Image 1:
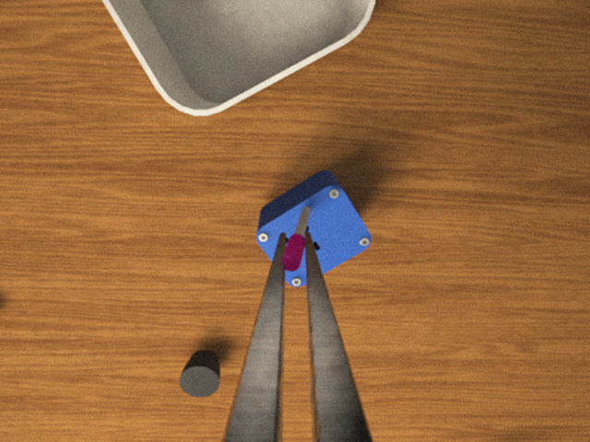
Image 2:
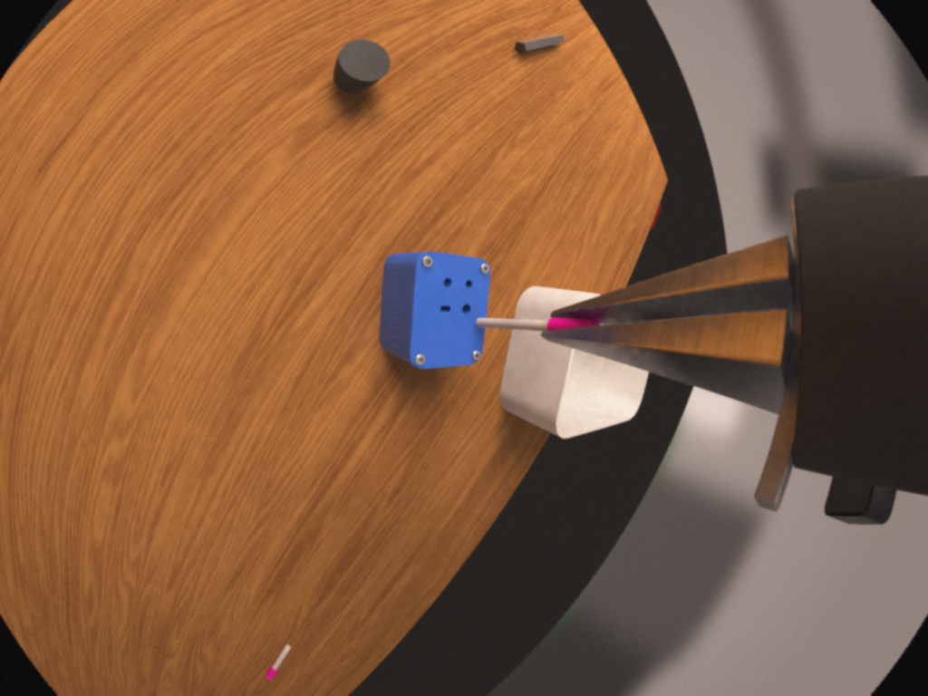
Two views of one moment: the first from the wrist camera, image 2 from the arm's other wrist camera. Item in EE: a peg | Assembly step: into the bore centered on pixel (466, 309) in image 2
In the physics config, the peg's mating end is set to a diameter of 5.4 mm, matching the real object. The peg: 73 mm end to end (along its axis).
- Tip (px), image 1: (306, 210)
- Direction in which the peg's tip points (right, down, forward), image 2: [-0.68, -0.09, 0.73]

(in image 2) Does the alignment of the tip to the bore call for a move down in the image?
No

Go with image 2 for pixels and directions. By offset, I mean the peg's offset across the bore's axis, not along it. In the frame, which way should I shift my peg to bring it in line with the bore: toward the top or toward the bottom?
top

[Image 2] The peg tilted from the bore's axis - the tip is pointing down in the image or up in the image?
Down

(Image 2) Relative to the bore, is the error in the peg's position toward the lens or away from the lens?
Away from the lens

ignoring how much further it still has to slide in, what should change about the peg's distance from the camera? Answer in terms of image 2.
make it closer
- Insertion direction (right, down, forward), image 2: [-0.59, -0.21, 0.78]
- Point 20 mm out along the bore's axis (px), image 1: (306, 241)
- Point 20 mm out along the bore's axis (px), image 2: (490, 314)
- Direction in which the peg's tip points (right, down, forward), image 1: [0.10, -0.34, 0.94]
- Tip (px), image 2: (479, 322)
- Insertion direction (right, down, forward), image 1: [-0.05, -0.36, 0.93]
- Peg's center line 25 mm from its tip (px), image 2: (513, 324)

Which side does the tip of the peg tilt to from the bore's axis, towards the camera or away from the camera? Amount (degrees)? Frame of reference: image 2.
5 deg towards

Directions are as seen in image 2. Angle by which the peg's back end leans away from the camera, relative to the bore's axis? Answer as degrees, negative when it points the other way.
+5
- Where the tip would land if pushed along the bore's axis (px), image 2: (478, 322)
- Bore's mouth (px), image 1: (304, 228)
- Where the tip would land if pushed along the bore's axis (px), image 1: (306, 210)

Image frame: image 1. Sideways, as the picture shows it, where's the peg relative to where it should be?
Too far right
